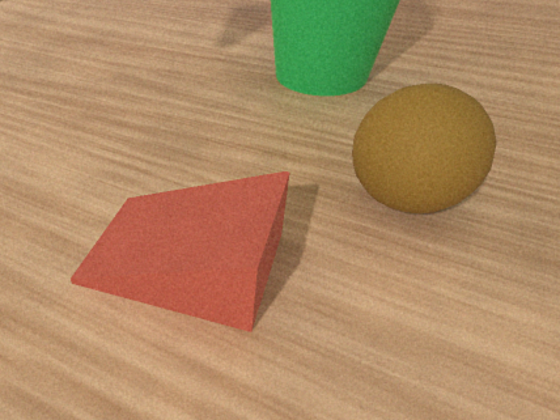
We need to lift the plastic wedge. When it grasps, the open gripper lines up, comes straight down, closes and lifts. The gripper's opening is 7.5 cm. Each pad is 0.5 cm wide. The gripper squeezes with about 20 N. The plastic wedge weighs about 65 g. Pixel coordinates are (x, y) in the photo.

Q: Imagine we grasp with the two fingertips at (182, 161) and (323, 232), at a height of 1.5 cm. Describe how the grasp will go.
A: It slips out as the fingers close.
